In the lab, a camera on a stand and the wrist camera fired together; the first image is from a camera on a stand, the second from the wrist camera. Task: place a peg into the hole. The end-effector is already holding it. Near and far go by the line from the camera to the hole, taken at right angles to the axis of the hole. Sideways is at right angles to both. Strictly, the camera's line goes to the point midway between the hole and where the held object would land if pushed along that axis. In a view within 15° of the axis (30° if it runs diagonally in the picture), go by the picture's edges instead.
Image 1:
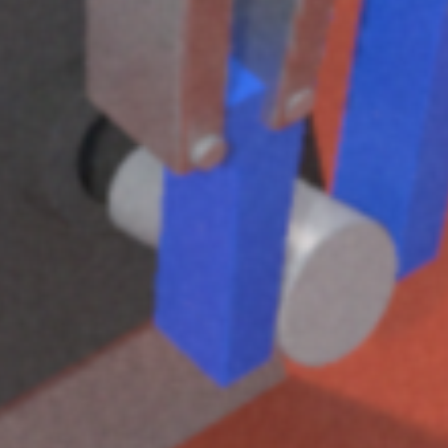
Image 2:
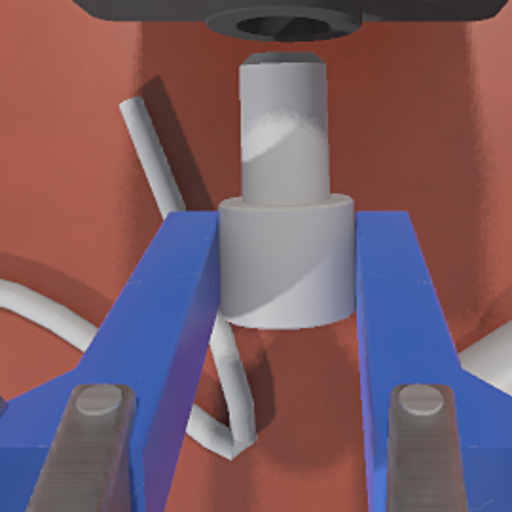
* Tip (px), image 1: (140, 181)
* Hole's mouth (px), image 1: (121, 153)
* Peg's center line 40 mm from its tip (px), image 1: (321, 283)
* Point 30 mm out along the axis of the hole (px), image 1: (246, 209)
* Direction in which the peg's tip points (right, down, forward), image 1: [-0.79, -0.35, 0.50]
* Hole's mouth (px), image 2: (283, 27)
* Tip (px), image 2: (282, 53)
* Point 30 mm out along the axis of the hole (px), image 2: (281, 204)
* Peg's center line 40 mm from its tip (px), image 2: (288, 286)
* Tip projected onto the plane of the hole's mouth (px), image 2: (283, 31)
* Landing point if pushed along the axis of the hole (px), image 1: (123, 174)

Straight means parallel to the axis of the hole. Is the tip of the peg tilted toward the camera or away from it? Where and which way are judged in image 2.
toward

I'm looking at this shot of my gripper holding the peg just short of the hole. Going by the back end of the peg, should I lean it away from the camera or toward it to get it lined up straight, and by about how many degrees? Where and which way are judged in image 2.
Toward the camera, 7°

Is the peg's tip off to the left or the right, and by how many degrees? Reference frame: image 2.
The left, 2°

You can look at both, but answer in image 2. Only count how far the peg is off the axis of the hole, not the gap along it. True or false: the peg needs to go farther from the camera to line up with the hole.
False

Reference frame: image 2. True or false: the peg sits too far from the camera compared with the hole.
True

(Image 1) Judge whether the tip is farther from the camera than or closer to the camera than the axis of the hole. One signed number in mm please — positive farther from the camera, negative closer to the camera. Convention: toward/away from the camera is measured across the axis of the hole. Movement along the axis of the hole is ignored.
2

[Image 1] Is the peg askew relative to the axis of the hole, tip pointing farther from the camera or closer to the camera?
Closer

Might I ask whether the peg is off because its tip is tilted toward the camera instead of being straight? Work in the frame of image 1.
Yes
